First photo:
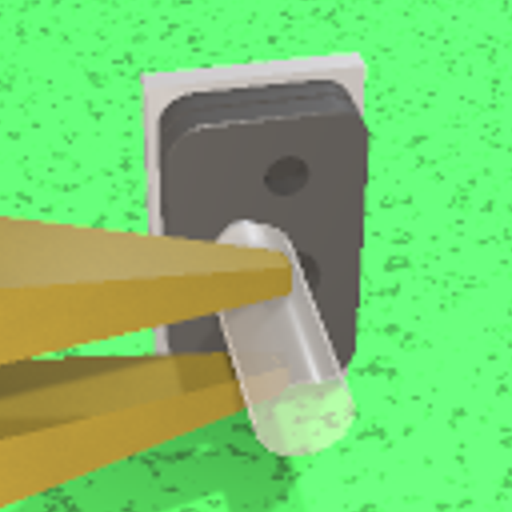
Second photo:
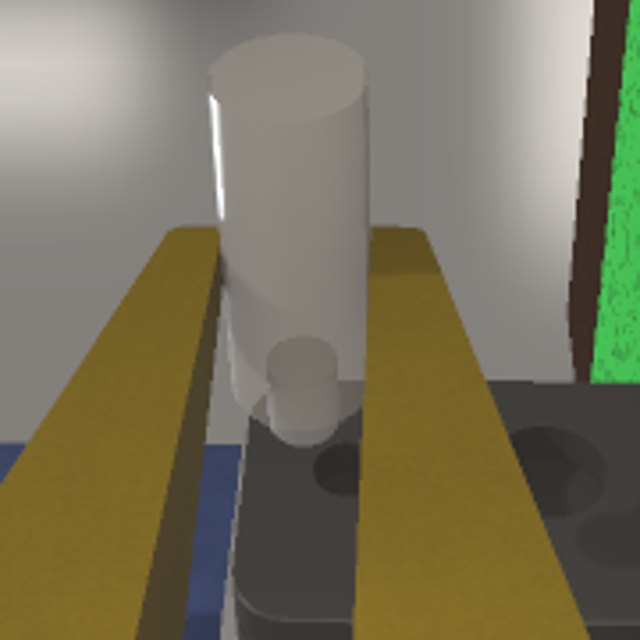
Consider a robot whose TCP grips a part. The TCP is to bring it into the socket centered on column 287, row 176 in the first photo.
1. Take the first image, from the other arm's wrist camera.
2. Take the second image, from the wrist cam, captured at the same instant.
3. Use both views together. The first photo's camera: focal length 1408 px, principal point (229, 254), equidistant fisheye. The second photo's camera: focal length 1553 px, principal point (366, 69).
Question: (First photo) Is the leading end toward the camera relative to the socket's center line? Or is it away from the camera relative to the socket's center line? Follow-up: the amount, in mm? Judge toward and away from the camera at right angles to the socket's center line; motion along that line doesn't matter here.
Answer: toward, 9 mm
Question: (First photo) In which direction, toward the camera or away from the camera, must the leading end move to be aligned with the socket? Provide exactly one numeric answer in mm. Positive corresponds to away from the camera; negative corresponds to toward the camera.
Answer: 9
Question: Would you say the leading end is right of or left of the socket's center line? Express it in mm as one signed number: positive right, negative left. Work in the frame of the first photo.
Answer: -13
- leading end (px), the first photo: (241, 238)
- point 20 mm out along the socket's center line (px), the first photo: (310, 231)
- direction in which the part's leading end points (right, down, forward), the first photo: [-0.20, -0.60, 0.78]
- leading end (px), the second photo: (304, 421)
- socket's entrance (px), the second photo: (347, 469)
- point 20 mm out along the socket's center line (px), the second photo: (344, 364)
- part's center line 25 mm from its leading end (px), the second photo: (297, 266)
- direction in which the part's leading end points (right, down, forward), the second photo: [0.01, 0.84, 0.55]
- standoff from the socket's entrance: 25 mm
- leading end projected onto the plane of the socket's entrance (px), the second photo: (311, 556)
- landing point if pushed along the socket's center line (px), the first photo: (216, 167)
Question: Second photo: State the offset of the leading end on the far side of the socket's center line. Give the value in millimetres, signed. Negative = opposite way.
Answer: -15
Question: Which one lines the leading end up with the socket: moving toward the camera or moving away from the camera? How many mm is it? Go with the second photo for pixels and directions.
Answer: away, 15 mm
